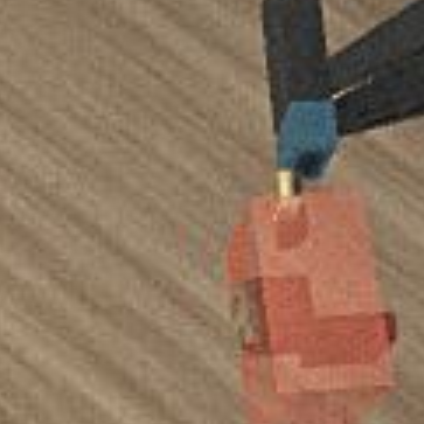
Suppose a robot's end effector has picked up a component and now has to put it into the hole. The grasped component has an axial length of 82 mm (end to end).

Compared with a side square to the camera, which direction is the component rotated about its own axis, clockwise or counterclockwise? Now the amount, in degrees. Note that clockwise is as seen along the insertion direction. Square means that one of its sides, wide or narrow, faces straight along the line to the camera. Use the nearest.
Hard to tell from this view: probably between 32 degrees clockwise and 0 degrees. I'd look again from closer, or from another side.
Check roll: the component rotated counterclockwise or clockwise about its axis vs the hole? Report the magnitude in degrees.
Unclear from this view: probably between 16 degrees clockwise and 16 degrees counterclockwise. A closer look or another angle would help.
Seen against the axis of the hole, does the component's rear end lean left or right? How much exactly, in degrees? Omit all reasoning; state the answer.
2 degrees right
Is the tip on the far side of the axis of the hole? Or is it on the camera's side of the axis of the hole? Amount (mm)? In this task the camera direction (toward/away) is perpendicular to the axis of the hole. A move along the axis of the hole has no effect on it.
8 mm to the camera's side
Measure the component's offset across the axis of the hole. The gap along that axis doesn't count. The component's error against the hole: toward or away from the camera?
Toward
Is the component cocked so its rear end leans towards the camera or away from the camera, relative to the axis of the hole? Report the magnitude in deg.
1 degree towards
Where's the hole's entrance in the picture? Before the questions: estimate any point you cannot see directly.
x=308, y=164
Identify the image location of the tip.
x=284, y=182
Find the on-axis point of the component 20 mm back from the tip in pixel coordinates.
x=299, y=284
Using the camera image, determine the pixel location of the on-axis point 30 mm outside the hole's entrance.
x=325, y=314
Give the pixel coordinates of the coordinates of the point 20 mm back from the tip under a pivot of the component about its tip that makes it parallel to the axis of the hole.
x=295, y=285
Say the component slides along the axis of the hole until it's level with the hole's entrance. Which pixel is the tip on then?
x=280, y=147
